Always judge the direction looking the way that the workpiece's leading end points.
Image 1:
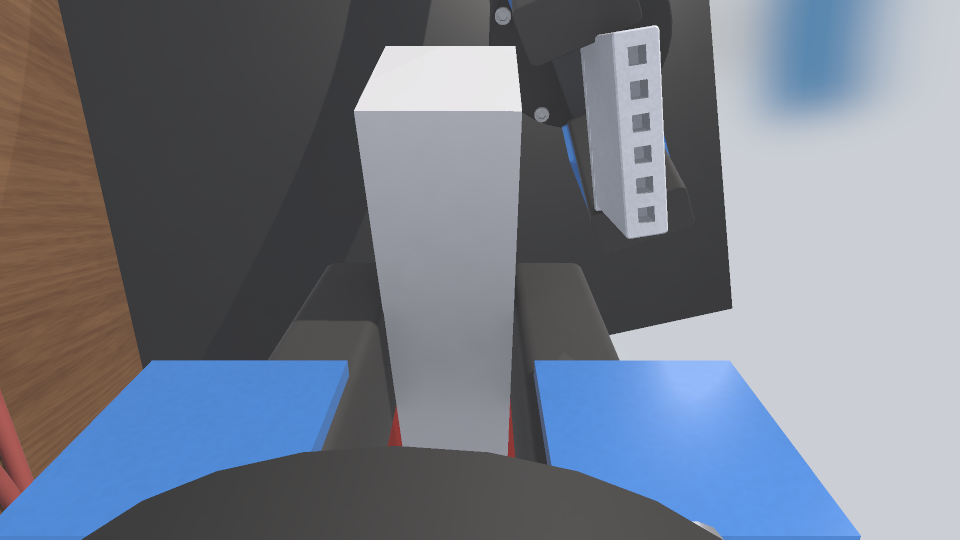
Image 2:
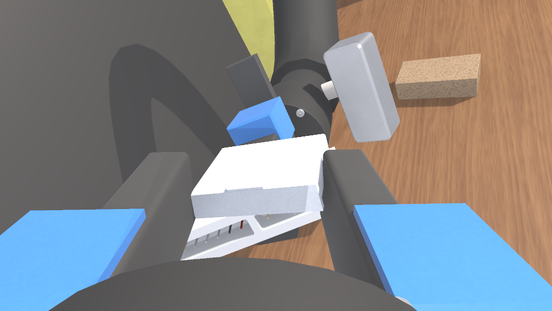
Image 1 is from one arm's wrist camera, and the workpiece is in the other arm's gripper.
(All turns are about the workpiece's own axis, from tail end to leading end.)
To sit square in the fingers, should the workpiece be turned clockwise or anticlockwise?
clockwise

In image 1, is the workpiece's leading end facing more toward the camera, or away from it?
toward
